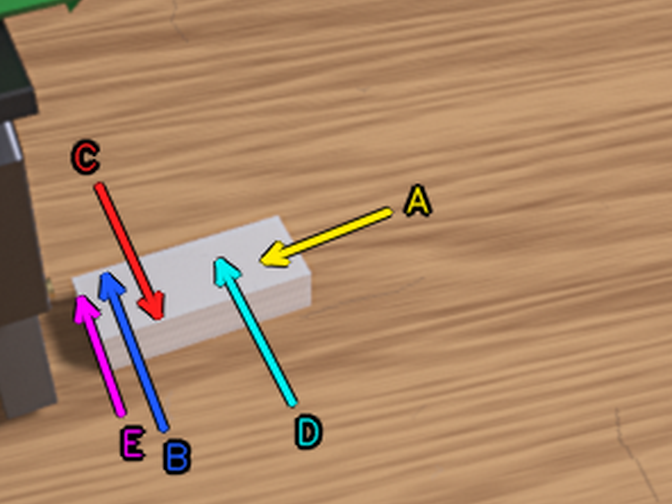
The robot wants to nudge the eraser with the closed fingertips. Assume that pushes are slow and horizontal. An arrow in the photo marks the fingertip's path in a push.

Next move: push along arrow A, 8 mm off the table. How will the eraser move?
It slides along with almost no turn.

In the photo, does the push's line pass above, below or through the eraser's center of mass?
Through it

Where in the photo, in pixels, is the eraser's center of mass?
[193, 291]
